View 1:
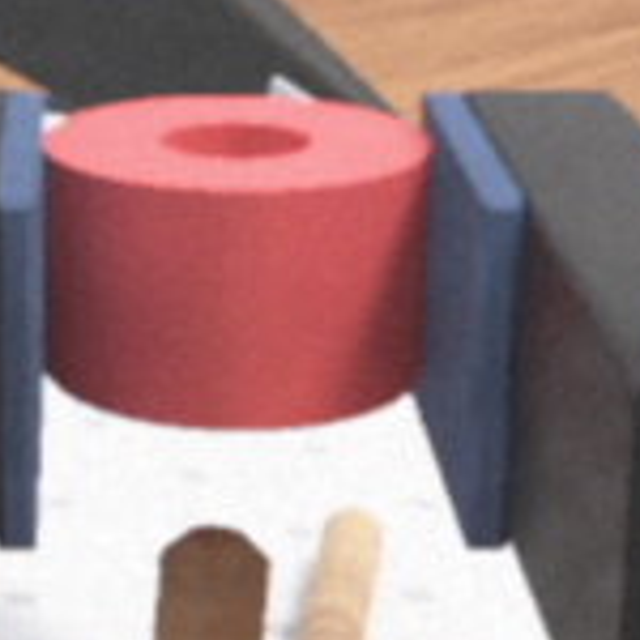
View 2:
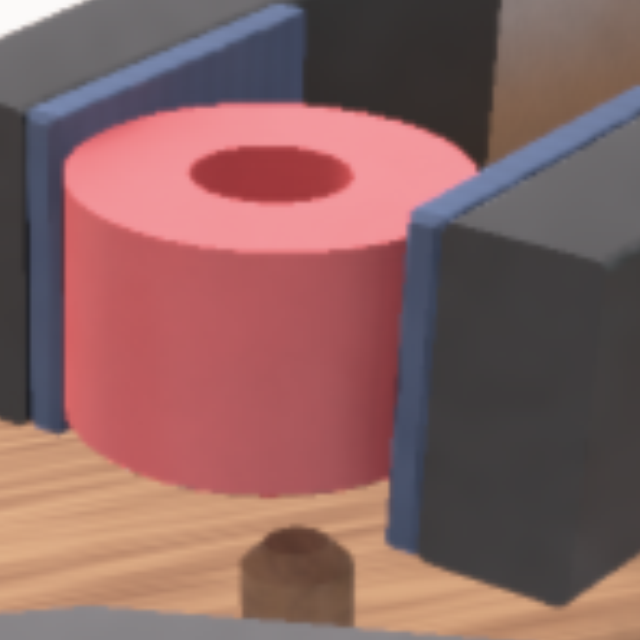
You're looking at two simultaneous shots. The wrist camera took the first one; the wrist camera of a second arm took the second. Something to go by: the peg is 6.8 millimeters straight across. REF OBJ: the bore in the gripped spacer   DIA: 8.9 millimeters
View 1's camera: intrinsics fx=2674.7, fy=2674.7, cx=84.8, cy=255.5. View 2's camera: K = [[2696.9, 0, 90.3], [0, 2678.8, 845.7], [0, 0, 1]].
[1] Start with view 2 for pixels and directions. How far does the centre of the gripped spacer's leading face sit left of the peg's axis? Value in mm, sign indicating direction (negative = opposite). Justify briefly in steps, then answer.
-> Lower end at [261, 410], peg at [296, 540]
Gap along the axis ≈ 9.4 mm
Pushed straight on, it lands at [265, 559]
Its miss has a component of 31.7 px left
Scale that way ≈ 16.99 px/mm
Offset = 31.7 / 16.99 = 1.9 mm
Final answer: +1.9

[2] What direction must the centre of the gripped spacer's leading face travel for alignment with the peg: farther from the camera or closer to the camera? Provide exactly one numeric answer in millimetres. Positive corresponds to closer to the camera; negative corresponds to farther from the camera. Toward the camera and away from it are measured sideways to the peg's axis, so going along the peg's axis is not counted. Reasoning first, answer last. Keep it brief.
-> View 2: lower end at [261, 410], peg at [296, 540]
View 1: lower end at [231, 370], peg at [217, 536]
Let g be the gap along the axis, d the offset away from view 2's camera, and s the offset to the right in view 2
s ≈ -1.9 mm
In view 2 it looks 7.4 mm out along the axis: 0.91 g + 0.42 d = 7.4
In view 1 it looks 9.8 mm out along the axis: 0.93 g - 0.29 d - 0.24 s = 9.8
Solving: g = 9.3 mm, d = -2.5 mm
Final answer: -2.5

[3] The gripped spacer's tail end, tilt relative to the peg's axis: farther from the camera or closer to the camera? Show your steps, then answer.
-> Lower end at [261, 410]
10 mm back along its center line: [268, 244]
If it were straight, that would be at [257, 241]
The difference has a component of 2.8 px closer to the camera
At about 6.02 px/mm, that's 2.8 / 6.02 = 0.5 mm
Its tail end leans asin(0.5 / 10) = 3° that way, so its lower end points farther from the camera
Final answer: Closer

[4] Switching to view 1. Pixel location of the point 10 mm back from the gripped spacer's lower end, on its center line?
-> [234, 207]

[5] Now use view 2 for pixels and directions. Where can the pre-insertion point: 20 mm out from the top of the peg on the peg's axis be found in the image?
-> [291, 214]

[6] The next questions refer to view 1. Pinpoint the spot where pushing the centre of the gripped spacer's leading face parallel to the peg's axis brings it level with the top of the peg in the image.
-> [217, 516]

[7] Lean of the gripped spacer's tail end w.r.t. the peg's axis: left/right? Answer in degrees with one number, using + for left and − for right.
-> +4

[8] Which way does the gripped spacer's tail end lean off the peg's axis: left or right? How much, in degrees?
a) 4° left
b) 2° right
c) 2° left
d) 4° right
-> a
